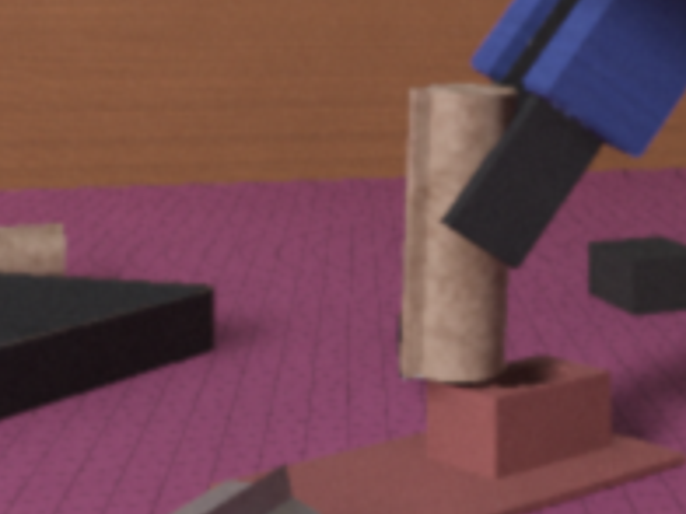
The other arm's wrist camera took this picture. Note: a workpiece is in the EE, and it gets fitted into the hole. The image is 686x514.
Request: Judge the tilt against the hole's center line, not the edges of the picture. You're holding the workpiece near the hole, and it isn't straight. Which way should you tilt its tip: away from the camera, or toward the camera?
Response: toward
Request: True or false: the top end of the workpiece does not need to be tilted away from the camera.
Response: False
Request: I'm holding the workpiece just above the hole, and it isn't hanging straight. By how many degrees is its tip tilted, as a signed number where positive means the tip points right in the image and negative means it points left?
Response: -2°
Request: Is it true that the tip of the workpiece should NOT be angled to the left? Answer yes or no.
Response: yes
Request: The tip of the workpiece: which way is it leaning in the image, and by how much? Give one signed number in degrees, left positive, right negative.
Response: 2°
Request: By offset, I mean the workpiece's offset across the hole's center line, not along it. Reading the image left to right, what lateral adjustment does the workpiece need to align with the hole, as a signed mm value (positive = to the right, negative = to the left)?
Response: +12 mm
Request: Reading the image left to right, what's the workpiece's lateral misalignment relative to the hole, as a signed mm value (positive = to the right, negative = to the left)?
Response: -12 mm
